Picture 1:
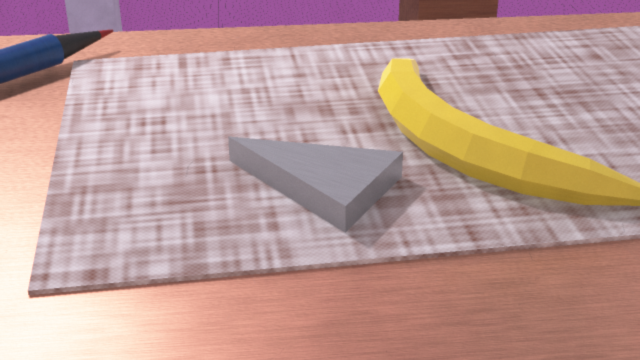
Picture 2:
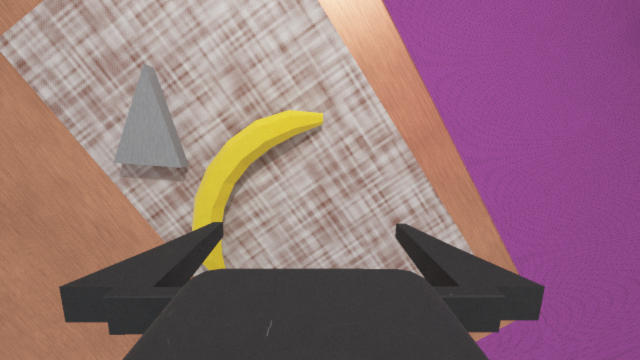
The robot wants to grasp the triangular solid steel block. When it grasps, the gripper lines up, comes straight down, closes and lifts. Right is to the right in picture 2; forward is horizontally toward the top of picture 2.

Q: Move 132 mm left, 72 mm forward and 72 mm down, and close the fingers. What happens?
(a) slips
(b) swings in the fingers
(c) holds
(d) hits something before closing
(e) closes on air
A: c

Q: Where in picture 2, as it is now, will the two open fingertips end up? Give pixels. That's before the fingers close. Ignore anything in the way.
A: [84, 115] and [218, 118]

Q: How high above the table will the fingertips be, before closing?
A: 4 mm

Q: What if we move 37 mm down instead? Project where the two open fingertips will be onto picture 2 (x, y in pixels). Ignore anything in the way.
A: [238, 211] and [380, 212]

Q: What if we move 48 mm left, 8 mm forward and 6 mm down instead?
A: [148, 213] and [319, 214]
